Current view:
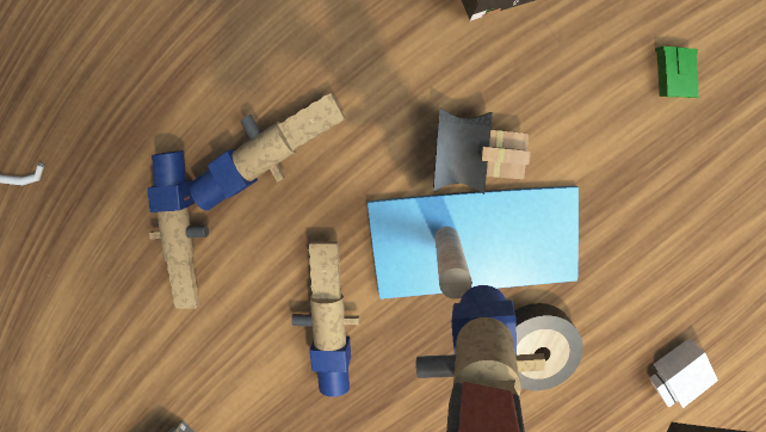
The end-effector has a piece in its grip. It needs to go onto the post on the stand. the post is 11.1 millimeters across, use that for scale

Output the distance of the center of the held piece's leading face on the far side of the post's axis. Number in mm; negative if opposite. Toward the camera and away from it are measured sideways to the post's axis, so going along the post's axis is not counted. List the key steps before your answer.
Leading end at (483, 307), post at (455, 283)
Gap along the axis ≈ 2.4 mm
Pushed straight on, it lands at (482, 304)
Its miss has a component of 26.8 px further from the camera
Scale that way ≈ 2.74 px/mm
Offset = 26.8 / 2.74 = 9.8 mm
So: 9.8
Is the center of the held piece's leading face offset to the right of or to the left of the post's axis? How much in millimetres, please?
Right, 7.0 mm
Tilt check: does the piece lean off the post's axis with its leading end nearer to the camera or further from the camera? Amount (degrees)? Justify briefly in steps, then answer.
If it were straight, the piece would be seen about 24° from end-on
It's seen about 23° from end-on
Its rear end leans 24 - 23 = 1° nearer to the camera, so its leading end points further from the camera
So: Further, 1°
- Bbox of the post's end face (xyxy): [439, 268, 472, 299]
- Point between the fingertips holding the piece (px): (476, 423)
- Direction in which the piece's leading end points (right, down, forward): [0.00, -0.35, 0.94]
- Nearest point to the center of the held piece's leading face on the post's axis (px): (456, 286)
